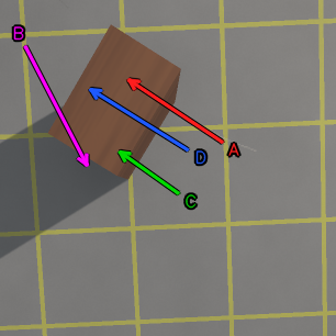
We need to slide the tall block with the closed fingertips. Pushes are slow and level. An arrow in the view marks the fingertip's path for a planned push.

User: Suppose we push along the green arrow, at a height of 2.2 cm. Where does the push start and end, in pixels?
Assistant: From (178, 193) to (120, 152)

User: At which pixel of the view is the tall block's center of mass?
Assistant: (121, 115)

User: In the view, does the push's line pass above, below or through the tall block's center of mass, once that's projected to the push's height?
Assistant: Below it

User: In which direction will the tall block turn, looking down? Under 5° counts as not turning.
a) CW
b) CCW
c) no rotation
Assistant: a
